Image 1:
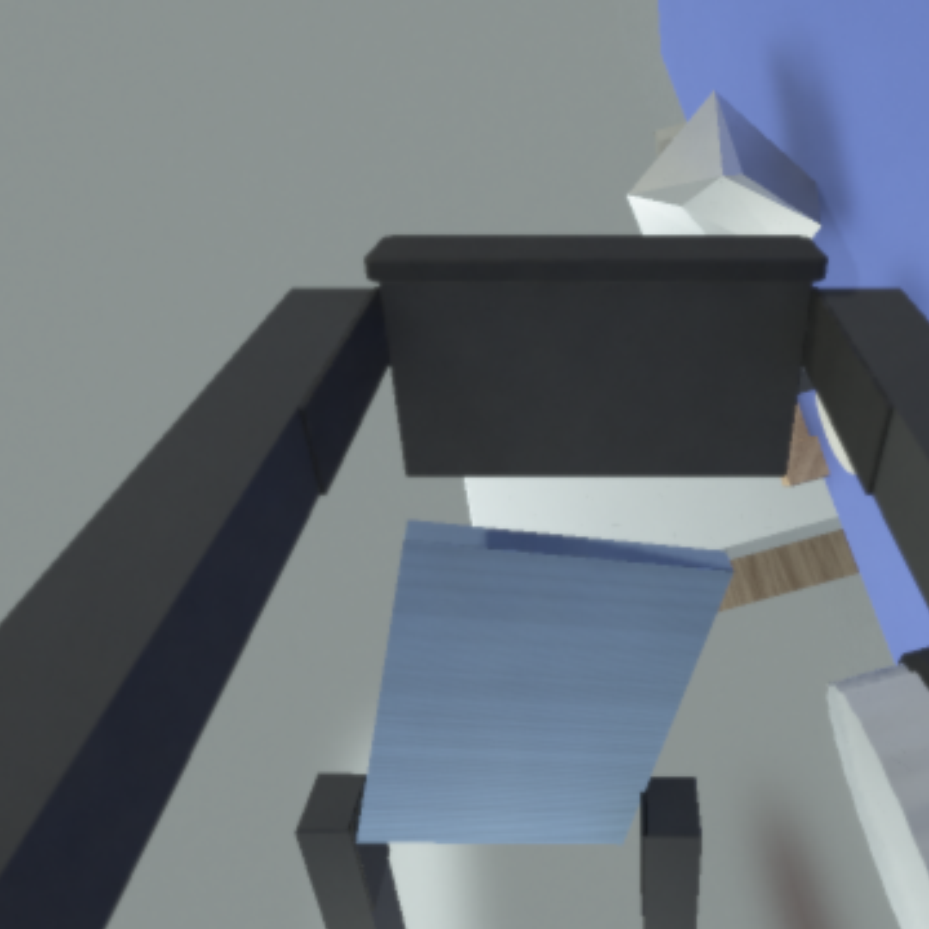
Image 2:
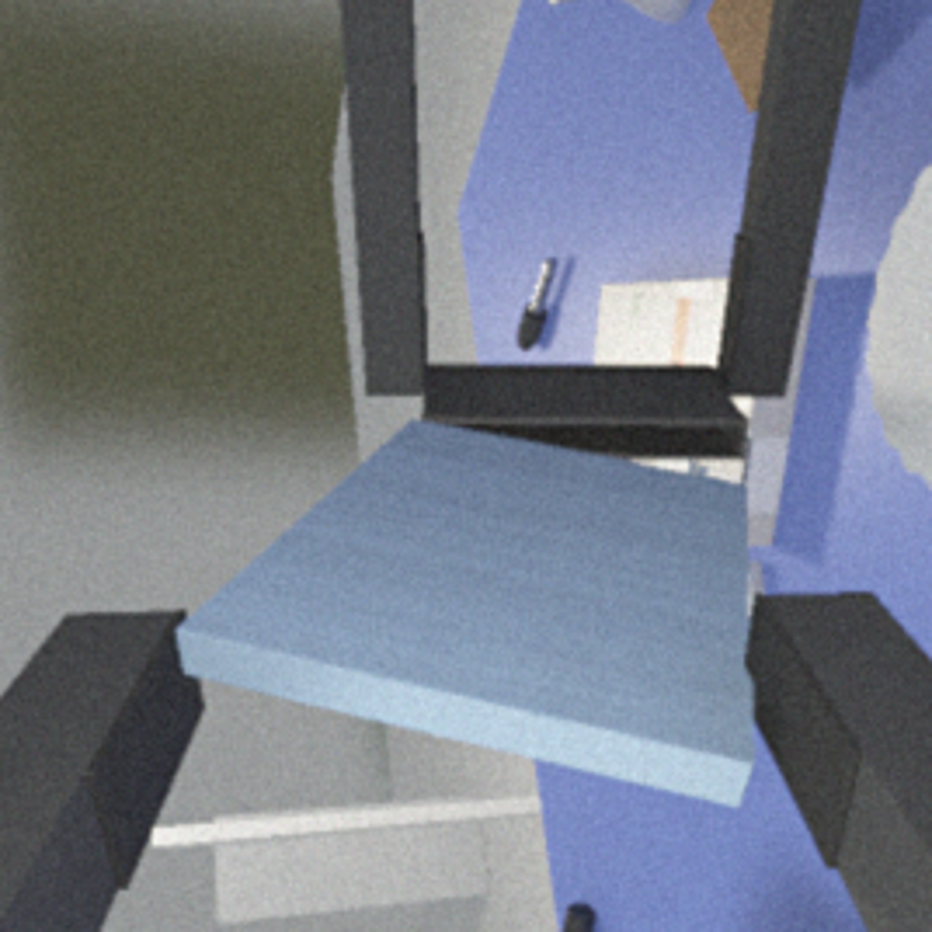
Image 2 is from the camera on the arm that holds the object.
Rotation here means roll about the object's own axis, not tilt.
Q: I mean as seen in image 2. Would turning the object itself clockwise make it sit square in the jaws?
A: no

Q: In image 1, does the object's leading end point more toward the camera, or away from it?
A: toward
